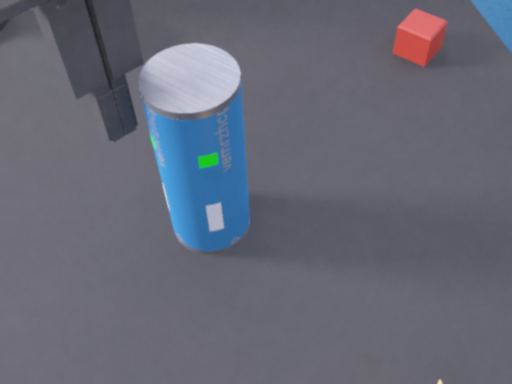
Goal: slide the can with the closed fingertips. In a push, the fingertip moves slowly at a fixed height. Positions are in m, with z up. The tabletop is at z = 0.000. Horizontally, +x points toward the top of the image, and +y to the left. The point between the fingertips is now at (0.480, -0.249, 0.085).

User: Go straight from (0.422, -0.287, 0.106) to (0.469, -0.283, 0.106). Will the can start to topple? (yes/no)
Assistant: yes
